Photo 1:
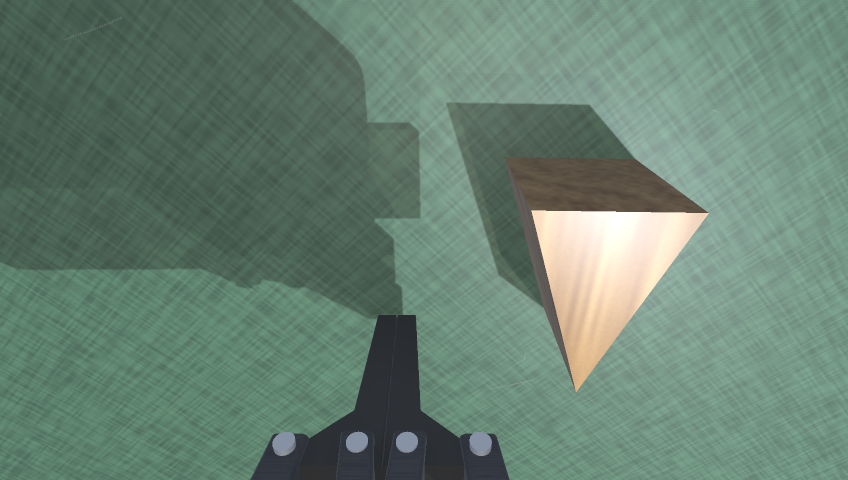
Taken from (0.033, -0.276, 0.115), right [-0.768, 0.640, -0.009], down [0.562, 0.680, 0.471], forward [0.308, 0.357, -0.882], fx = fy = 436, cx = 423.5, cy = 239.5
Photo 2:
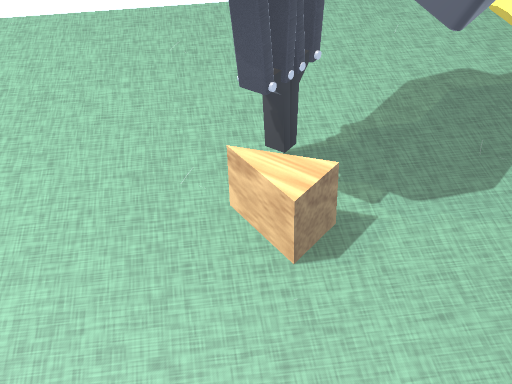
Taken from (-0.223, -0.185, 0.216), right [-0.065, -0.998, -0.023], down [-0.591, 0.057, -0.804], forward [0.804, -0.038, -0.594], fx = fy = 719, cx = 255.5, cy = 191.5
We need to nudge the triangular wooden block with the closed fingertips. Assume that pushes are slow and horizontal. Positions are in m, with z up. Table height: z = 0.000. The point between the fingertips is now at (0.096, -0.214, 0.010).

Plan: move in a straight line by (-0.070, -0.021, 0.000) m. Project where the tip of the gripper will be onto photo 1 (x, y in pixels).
(557, 133)

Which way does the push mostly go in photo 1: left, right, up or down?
up

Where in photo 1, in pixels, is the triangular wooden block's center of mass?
(578, 243)

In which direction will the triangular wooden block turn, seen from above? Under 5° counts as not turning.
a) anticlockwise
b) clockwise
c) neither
b
